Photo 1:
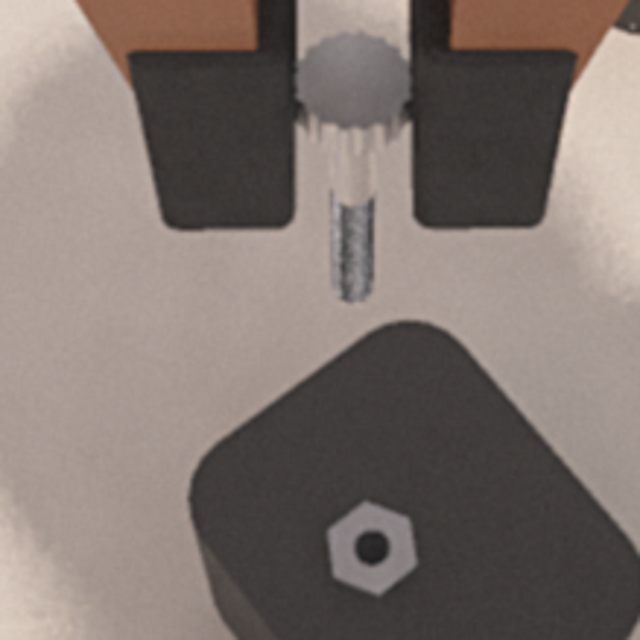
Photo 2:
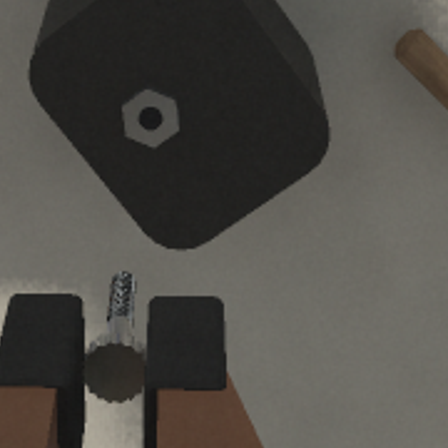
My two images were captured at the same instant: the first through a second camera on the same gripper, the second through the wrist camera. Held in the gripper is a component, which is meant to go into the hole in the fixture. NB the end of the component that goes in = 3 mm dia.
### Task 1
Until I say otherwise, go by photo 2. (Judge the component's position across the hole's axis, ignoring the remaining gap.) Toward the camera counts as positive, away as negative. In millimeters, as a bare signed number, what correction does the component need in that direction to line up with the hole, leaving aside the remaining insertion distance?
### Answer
-1
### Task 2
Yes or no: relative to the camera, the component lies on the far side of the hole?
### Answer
No
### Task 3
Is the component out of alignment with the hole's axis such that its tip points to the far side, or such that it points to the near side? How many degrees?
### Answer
4 deg to the far side
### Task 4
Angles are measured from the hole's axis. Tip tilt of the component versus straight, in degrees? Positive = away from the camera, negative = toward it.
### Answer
+4°
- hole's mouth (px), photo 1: [372, 547]
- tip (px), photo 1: [352, 287]
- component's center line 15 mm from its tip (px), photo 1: [353, 181]
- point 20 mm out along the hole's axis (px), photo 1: [373, 487]
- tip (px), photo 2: [123, 282]
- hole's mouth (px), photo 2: [150, 118]
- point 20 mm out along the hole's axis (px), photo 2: [147, 163]
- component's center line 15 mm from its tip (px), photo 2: [119, 329]
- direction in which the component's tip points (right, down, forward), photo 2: [0.03, -0.44, 0.90]
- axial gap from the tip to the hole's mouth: 64 mm
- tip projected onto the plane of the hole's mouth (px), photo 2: [139, 112]
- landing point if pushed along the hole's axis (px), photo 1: [354, 537]
